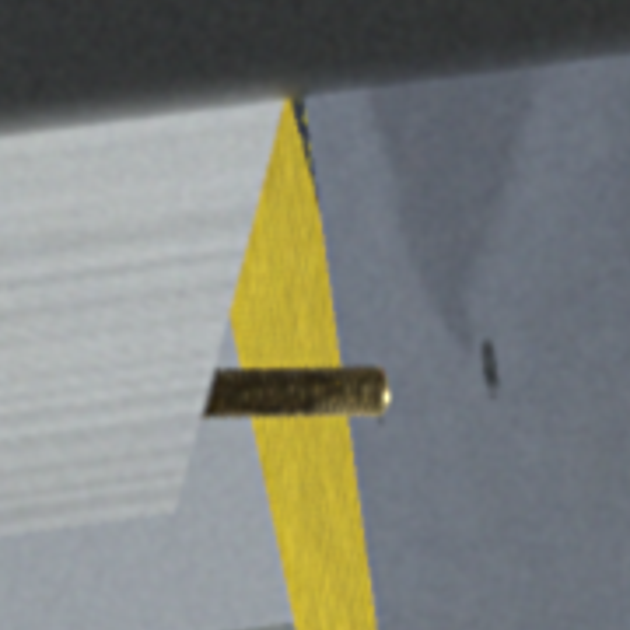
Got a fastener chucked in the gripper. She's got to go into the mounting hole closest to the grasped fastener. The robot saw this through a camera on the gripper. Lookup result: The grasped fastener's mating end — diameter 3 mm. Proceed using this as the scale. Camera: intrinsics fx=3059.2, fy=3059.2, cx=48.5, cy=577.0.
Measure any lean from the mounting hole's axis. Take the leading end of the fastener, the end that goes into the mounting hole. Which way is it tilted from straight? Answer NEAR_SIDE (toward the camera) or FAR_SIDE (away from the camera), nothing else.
FAR_SIDE
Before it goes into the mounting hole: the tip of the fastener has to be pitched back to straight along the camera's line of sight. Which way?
Toward the lens
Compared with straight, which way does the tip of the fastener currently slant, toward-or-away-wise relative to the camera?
Away from the camera
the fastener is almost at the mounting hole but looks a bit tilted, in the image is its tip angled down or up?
its tip is angled down.
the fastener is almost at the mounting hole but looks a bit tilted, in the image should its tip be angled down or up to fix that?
its tip should be angled up.
